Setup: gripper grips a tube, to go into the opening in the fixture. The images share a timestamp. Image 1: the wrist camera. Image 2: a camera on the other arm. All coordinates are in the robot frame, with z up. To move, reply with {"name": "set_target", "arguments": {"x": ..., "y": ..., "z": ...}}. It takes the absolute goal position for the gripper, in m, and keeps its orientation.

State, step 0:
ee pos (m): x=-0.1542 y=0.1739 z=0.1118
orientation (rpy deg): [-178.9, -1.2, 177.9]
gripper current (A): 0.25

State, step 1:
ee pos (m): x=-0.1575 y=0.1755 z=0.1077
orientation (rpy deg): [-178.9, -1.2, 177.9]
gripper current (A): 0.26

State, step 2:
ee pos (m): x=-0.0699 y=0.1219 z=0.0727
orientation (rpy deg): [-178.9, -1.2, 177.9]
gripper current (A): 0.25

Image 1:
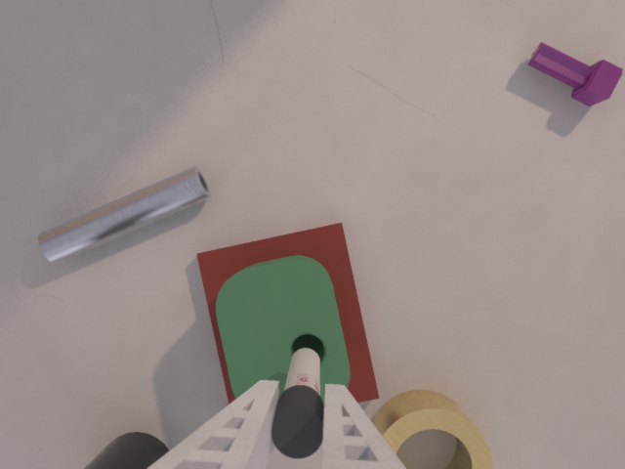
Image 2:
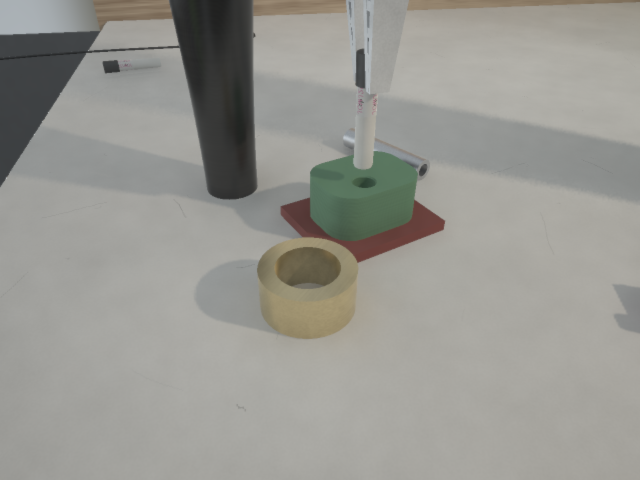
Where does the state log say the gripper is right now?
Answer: x=-0.0699 y=0.1219 z=0.0727
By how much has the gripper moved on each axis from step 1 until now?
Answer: x=0.0876 y=-0.0536 z=-0.0350
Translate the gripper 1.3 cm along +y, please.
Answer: {"name": "set_target", "arguments": {"x": -0.0699, "y": 0.1349, "z": 0.0727}}
